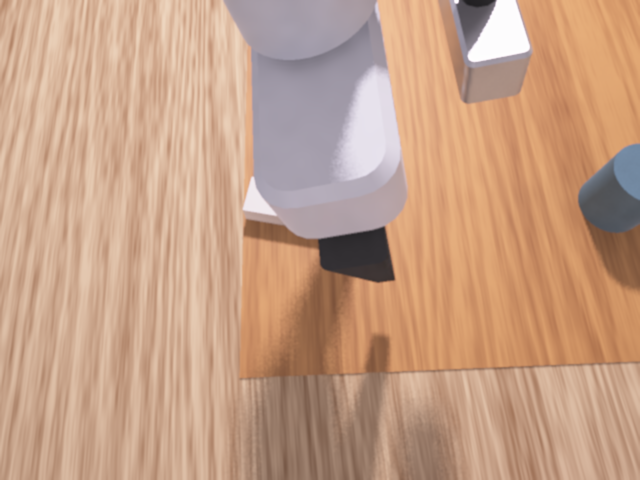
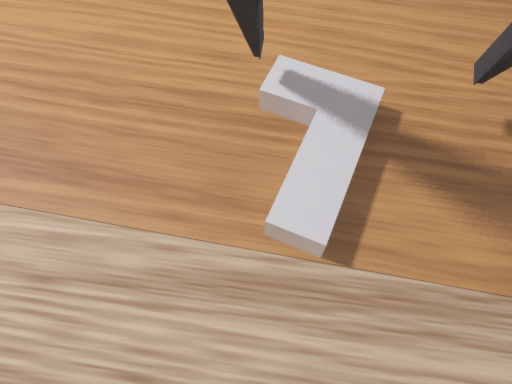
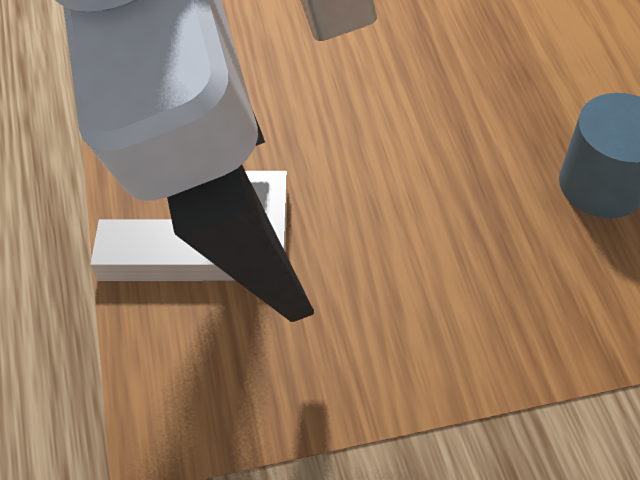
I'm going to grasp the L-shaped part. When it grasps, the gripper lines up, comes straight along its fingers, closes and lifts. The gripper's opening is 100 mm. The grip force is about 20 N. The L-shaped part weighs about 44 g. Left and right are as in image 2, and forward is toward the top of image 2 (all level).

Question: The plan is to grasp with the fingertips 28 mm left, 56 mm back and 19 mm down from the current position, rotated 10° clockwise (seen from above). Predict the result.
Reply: It's held firmly, and lifts cleanly.
